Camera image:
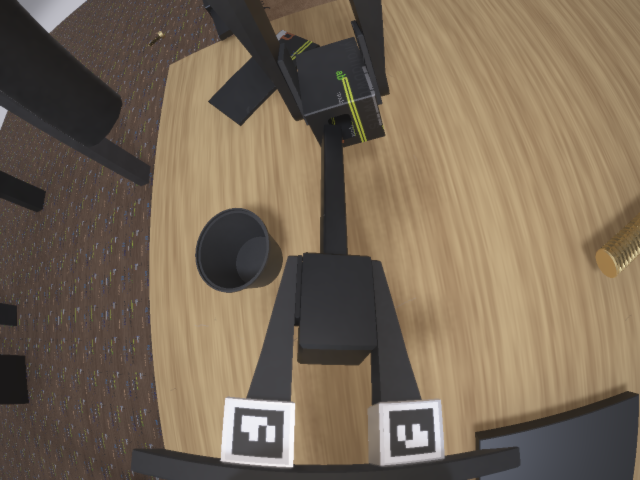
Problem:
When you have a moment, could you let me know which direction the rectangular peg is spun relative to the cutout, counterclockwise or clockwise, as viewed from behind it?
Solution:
Clockwise
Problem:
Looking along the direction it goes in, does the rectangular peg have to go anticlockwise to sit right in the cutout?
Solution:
Yes
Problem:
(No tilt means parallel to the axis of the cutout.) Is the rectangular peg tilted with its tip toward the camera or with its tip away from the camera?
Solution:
It's tilted 12° with its tip away from the camera.
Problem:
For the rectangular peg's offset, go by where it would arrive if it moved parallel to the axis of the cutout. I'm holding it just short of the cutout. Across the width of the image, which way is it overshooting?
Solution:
To the left.
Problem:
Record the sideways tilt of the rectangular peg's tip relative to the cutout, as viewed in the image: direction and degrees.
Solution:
Right, 6°
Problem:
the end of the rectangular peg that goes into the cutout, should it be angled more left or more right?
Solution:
left
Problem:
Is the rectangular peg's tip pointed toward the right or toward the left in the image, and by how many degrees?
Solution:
Toward the right, 6°
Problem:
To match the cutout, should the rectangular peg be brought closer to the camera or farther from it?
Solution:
Closer
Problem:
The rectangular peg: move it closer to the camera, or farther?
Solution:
Closer
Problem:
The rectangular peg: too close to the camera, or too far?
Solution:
Too far
